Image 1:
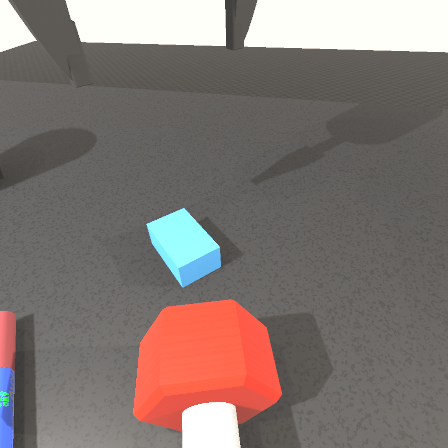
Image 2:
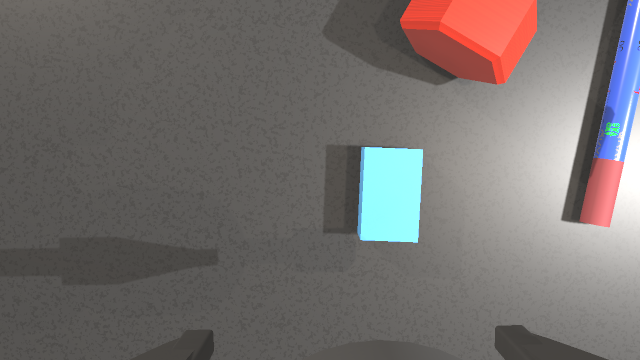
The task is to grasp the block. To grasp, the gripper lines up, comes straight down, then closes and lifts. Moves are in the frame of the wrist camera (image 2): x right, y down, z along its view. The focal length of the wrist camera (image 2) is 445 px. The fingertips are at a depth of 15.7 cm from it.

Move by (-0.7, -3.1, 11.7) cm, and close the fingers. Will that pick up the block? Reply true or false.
false

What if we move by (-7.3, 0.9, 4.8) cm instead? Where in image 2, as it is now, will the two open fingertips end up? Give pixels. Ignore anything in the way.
(80, 324) and (294, 320)
